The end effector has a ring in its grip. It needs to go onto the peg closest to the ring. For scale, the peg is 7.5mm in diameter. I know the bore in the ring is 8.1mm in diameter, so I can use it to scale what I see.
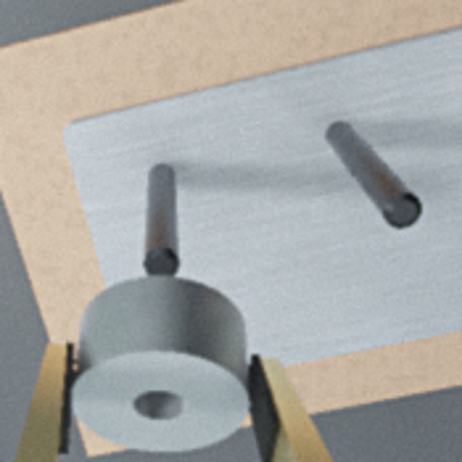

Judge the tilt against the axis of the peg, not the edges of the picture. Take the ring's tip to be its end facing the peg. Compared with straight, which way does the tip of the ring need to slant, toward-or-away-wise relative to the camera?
Away from the camera
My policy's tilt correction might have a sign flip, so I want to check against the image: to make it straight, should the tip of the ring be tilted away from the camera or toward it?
The tip should be tilted away from the camera.
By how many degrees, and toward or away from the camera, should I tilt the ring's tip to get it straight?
24 degrees, away from the camera.
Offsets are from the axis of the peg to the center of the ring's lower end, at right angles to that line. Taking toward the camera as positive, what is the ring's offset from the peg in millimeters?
1.7 mm
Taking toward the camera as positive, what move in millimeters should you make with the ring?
-1.7 mm
